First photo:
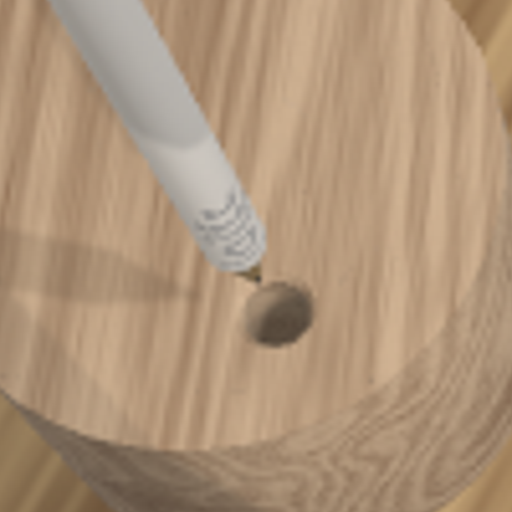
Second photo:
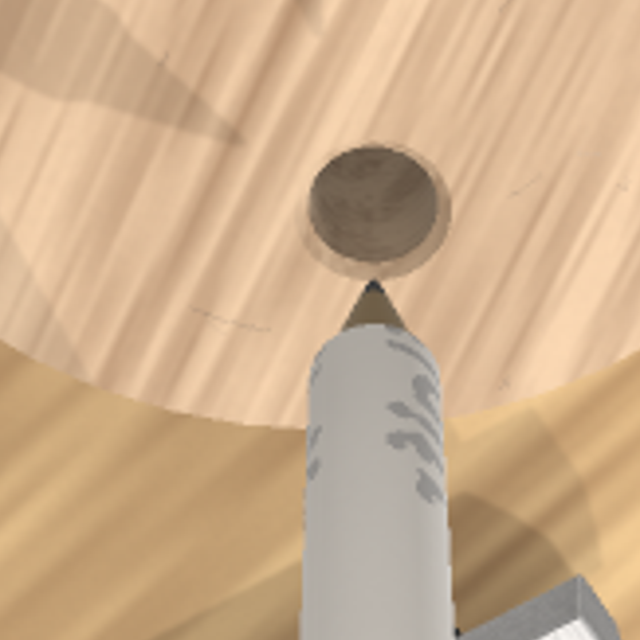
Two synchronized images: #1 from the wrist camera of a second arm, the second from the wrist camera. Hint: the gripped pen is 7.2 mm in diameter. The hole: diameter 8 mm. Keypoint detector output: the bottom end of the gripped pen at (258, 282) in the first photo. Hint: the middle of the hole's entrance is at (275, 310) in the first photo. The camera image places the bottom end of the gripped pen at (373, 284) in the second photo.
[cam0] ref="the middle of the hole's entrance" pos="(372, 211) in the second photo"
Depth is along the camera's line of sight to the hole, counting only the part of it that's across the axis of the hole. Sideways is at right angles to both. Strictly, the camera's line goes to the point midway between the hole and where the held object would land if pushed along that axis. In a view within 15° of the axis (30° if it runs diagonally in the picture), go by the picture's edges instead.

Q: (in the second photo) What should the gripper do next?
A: It's lined up and straight, so push it straight in.
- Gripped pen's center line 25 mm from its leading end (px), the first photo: (201, 183)
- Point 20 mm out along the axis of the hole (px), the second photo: (374, 385)
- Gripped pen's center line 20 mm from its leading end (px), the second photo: (375, 477)
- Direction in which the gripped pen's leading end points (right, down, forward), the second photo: [0.00, -0.30, 0.96]
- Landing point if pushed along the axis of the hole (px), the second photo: (372, 214)
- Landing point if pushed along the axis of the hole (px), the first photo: (275, 312)
